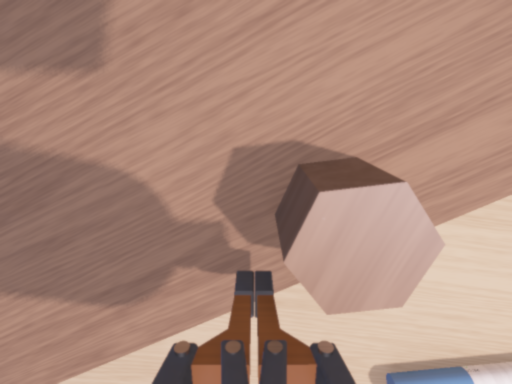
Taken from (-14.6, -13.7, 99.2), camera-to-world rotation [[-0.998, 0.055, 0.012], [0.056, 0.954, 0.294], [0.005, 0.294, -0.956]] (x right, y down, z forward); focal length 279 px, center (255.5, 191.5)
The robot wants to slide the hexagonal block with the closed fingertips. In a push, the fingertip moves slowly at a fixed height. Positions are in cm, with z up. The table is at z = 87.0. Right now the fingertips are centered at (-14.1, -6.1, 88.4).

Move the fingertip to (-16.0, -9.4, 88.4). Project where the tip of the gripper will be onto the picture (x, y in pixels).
(294, 212)

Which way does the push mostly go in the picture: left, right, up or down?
up

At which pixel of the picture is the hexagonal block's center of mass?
(343, 226)

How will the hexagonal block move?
It slides, and turns clockwise by about 20° (seen from above).
